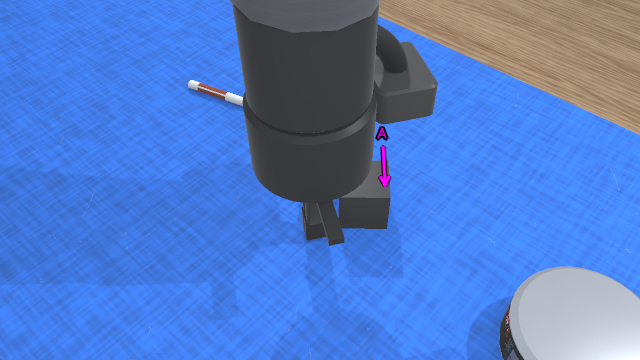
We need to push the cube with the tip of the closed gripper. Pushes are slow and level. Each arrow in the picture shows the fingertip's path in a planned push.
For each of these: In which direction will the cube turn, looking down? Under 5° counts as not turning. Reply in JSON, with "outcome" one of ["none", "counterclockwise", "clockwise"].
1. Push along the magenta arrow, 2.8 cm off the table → {"outcome": "clockwise"}
